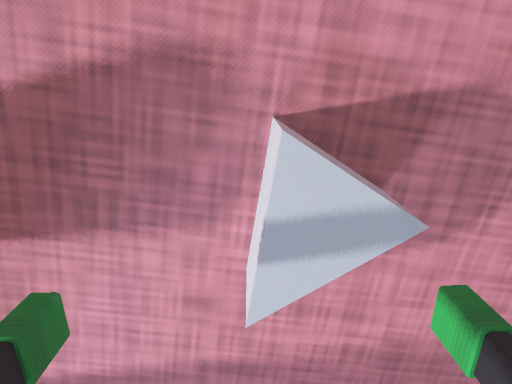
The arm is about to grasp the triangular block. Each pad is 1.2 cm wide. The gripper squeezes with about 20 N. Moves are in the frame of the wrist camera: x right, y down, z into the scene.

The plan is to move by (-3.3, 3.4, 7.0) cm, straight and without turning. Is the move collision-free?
Yes

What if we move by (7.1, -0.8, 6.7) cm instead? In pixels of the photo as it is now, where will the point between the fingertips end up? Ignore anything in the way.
(396, 244)

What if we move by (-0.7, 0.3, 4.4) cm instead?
(236, 279)

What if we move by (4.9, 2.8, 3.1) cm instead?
(380, 354)

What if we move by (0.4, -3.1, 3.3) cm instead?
(263, 199)

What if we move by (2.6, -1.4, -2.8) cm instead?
(379, 293)

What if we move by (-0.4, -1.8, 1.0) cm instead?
(238, 241)

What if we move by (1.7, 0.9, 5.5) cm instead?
(289, 284)

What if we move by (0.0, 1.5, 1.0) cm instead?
(252, 347)
